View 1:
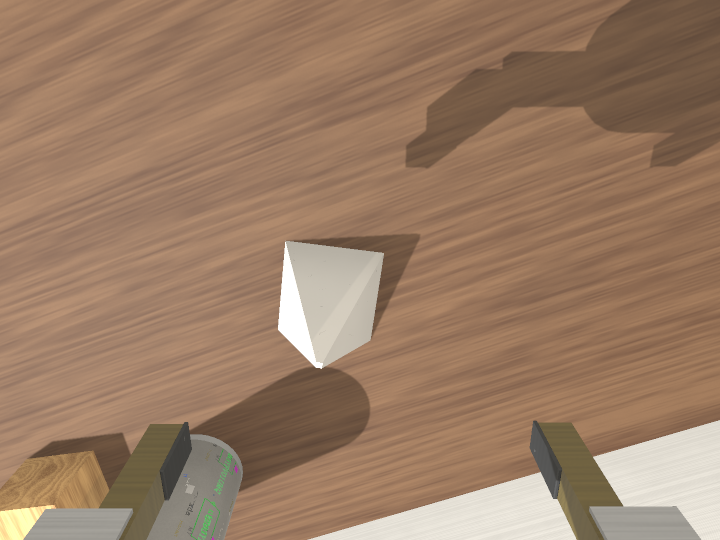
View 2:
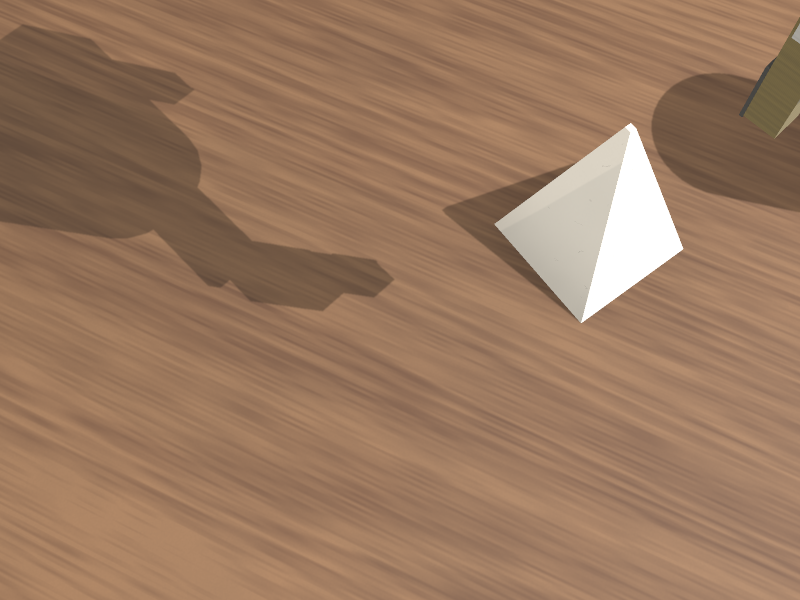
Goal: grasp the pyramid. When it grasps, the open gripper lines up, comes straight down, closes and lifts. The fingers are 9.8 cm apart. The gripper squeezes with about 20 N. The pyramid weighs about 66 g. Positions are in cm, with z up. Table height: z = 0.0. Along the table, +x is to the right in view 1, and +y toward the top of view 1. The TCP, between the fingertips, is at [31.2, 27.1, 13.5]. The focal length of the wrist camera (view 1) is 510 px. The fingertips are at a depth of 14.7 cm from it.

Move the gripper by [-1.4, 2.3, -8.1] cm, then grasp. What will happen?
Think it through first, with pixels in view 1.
Open fingertips: [210, 265] and [443, 264]
Their height above the table: 5.4 cm
Way in: clear.
Between the pads: nothing. They close 2.1 cm to the side of it.
Answer: The fingers miss it, and close on air.

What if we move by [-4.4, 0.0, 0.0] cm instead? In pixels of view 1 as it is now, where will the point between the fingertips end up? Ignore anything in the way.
[206, 435]

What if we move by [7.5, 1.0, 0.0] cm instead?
[629, 403]

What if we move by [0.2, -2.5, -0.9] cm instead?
[367, 480]

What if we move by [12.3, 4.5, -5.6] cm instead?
[700, 230]

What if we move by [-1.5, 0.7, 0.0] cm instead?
[306, 415]

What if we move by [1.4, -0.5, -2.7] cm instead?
[400, 394]

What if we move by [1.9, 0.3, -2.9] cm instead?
[417, 372]
